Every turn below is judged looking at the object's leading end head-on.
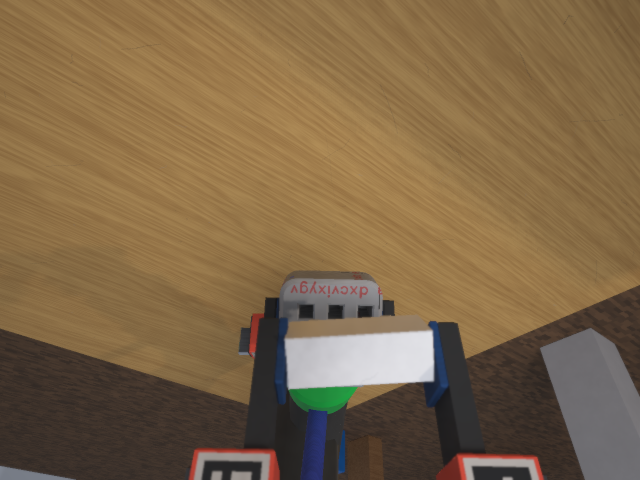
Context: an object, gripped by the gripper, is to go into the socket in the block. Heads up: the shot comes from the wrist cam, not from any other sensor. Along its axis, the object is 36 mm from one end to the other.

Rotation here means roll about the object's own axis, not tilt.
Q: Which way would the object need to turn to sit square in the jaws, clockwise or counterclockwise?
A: counterclockwise

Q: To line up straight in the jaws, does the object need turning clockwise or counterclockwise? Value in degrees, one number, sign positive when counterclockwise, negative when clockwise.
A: 5
